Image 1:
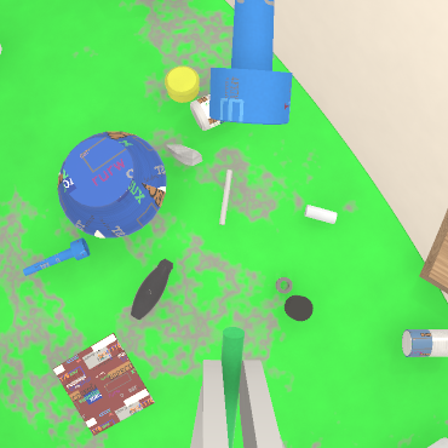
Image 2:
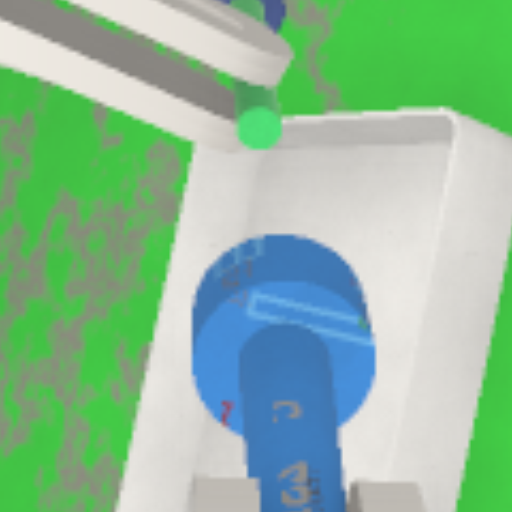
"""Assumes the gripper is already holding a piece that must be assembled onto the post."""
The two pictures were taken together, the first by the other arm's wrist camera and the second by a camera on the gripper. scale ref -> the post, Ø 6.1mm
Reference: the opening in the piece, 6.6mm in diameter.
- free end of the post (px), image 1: (233, 332)
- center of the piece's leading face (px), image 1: (249, 119)
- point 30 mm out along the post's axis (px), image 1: (241, 228)
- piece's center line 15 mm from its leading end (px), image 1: (252, 55)
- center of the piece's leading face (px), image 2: (279, 313)
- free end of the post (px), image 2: (259, 129)
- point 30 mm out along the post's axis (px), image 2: (268, 213)
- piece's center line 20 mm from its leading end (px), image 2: (288, 405)
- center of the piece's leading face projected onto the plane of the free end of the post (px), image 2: (259, 129)
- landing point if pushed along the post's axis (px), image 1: (234, 332)

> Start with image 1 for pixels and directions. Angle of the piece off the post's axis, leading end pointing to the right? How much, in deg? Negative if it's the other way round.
0
